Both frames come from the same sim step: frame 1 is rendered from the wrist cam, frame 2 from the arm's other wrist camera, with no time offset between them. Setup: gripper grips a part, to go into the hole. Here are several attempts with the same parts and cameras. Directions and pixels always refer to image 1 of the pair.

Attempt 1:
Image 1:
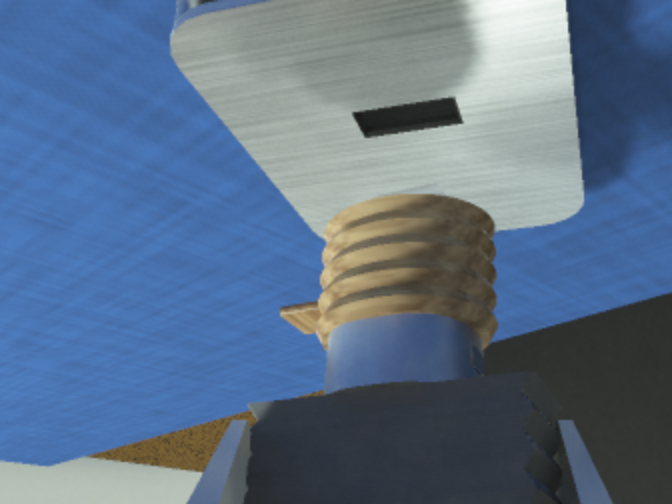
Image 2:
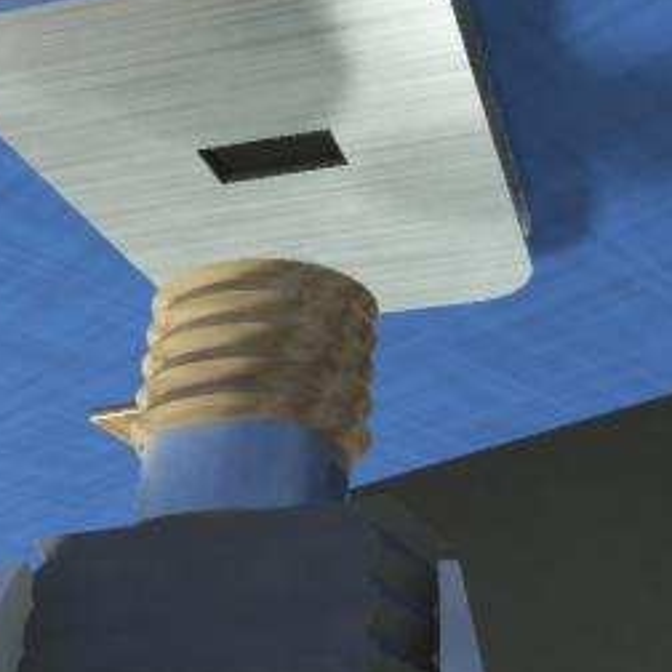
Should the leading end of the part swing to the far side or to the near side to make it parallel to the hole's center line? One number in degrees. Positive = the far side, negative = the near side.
-3
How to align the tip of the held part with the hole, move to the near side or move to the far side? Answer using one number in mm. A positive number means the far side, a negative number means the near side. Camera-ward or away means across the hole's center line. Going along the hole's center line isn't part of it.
-2.0
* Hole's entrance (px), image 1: (408, 118)

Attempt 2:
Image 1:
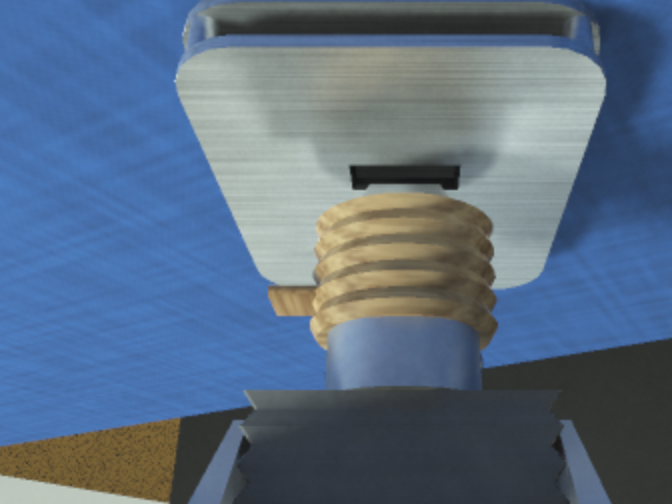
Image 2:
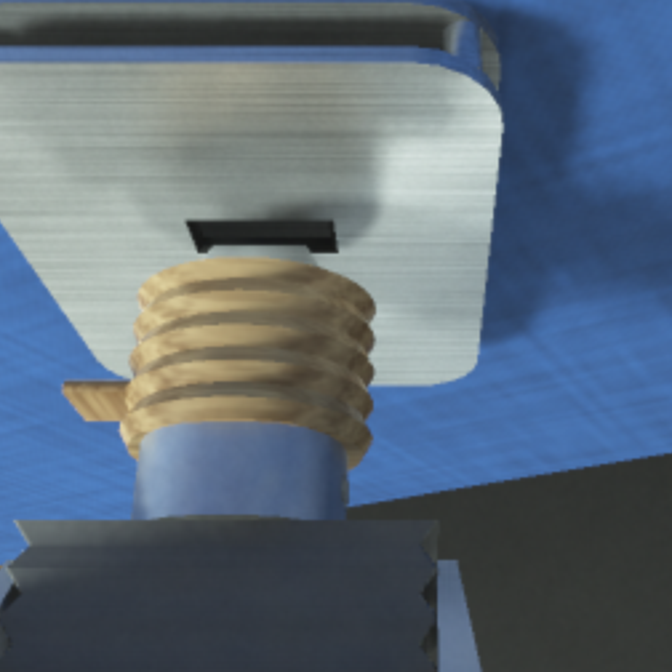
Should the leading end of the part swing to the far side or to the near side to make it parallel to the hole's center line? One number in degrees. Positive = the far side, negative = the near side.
0
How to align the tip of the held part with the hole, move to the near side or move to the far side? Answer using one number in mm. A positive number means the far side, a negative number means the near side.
0.0
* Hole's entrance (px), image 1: (405, 177)

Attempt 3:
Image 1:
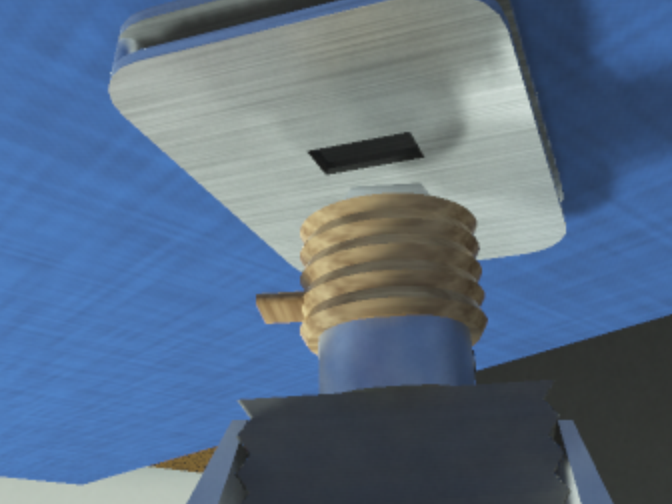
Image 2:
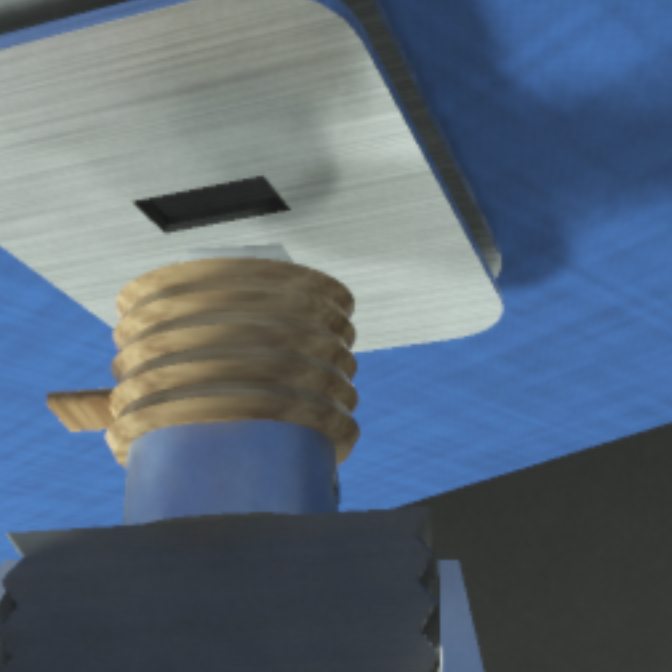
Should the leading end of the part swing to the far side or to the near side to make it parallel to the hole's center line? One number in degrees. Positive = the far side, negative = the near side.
-1
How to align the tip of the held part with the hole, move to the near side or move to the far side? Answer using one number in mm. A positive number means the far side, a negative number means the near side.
-1.9
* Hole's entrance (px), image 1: (366, 154)
